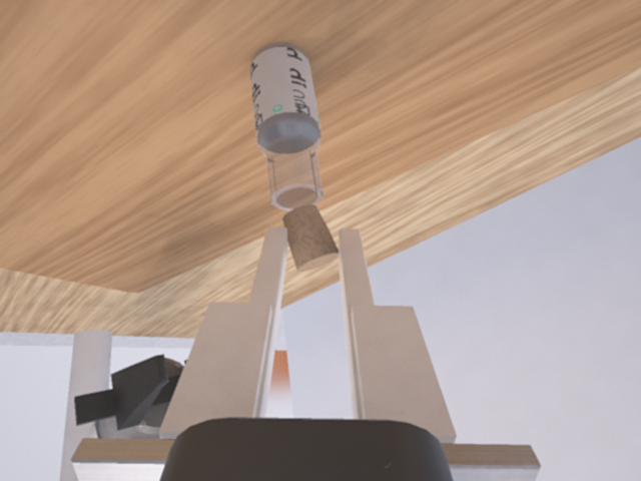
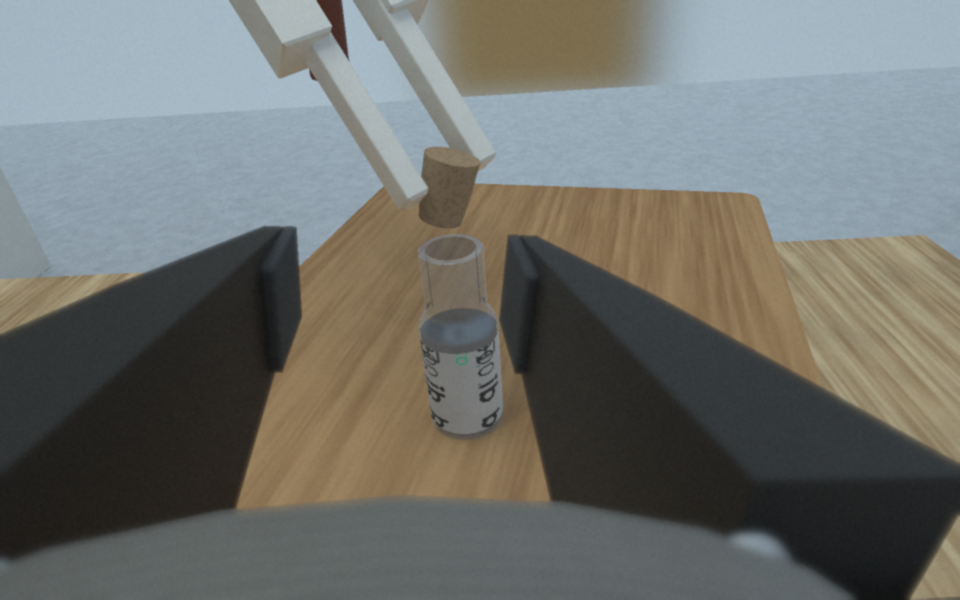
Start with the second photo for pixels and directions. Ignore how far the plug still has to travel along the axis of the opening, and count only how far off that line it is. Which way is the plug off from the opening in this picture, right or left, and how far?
Left, 2.9 mm
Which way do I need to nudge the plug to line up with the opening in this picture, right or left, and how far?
Right, 2.9 mm
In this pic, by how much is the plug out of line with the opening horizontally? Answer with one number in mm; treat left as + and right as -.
+2.9 mm
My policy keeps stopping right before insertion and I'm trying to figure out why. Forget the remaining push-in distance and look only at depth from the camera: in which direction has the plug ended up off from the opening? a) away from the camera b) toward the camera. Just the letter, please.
a
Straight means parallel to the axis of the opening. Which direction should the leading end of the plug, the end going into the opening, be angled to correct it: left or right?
right
